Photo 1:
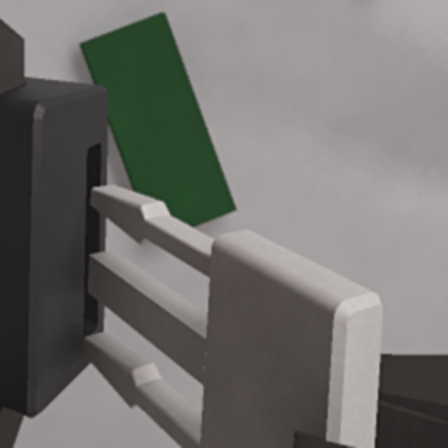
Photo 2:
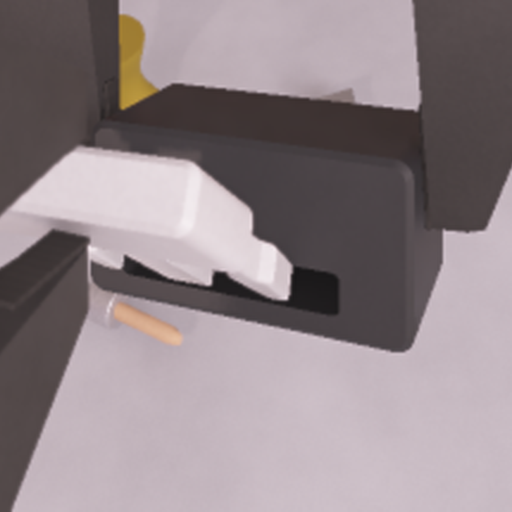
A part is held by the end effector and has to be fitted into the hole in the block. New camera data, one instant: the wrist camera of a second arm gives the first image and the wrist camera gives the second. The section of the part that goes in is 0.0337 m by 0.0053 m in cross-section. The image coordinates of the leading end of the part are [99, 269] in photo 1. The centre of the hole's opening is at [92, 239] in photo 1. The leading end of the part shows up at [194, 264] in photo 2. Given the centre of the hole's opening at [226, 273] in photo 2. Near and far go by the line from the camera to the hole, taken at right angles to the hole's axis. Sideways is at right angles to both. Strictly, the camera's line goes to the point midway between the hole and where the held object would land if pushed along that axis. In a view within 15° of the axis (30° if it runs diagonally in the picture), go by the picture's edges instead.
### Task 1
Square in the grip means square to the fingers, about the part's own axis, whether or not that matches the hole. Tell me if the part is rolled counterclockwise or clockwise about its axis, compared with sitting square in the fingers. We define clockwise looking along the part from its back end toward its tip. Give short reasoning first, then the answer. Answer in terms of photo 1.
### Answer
Across its tip, its midline runs from [95, 352] to [103, 186]
Square in the fingers, that would run from [91, 353] to [107, 185]
So it's rolled about 3° counterclockwise
Answer: counterclockwise

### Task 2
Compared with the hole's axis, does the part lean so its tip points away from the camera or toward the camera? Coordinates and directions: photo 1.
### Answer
away

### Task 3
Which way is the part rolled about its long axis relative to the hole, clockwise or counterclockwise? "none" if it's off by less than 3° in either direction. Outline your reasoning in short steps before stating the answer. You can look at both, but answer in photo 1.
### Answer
Across its tip, its midline runs from [95, 352] to [103, 186]
Matched to the hole, that would run from [93, 352] to [104, 186]
So it's rolled about 1° counterclockwise
Answer: none

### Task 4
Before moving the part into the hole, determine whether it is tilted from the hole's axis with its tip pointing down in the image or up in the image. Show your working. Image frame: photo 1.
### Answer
Tip at [99, 269]
30 mm back along its center line: [223, 361]
If it were straight, that would be at [274, 317]
The difference has a component of 52.9 px down in the image
At about 7.37 px/mm, that's 52.9 / 7.37 = 7.2 mm
Its back end leans asin(7.2 / 30) = 14° that way, so its tip points up in the image
Answer: up
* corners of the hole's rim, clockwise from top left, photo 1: [86, 148], [101, 141], [98, 328], [83, 342]
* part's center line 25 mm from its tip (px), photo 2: [130, 226]
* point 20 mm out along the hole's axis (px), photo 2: [180, 325]
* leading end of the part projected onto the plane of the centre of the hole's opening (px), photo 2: [198, 259]
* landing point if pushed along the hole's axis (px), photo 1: [88, 266]

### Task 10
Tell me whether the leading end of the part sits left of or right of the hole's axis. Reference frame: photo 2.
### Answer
left
